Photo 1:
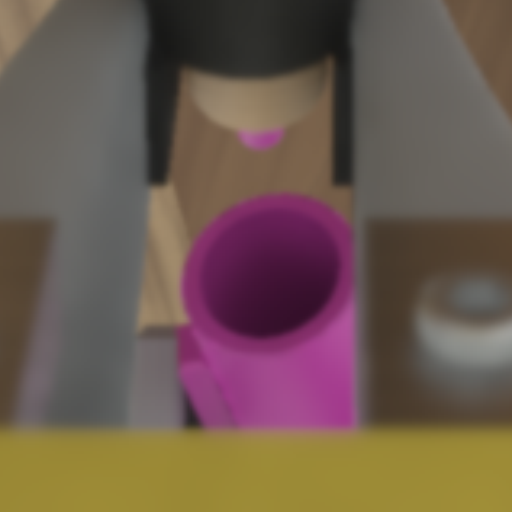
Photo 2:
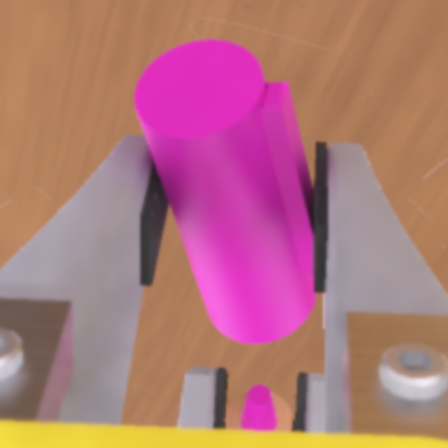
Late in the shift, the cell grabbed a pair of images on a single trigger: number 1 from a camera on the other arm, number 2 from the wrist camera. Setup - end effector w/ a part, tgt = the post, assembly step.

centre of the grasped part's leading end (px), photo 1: (269, 271)
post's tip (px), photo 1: (260, 129)
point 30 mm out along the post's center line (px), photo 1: (271, 342)
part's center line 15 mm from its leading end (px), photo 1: (308, 366)
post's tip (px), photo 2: (259, 395)
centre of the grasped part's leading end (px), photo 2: (261, 296)
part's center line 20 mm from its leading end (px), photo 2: (232, 200)
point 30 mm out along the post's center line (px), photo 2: (261, 269)
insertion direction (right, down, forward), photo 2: [-0.03, 0.73, 0.68]
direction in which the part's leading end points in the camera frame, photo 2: [0.16, 0.73, 0.67]
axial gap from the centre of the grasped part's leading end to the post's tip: 21.9 mm
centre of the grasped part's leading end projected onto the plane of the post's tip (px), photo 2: (260, 385)
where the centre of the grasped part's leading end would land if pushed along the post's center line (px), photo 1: (261, 111)
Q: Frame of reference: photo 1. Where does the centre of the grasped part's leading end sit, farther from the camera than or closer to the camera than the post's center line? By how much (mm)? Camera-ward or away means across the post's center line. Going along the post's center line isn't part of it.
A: 1.5 mm farther
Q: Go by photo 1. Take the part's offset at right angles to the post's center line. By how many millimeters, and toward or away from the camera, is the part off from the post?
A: 1.5 mm away from the camera.
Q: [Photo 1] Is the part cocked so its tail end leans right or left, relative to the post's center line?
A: right
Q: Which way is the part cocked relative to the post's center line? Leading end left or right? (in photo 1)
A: left
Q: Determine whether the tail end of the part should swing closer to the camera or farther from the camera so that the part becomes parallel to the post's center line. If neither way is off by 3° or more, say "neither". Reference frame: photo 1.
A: neither
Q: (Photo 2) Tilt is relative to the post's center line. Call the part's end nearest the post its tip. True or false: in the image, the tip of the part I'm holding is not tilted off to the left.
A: True
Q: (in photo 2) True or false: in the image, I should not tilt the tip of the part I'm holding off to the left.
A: False
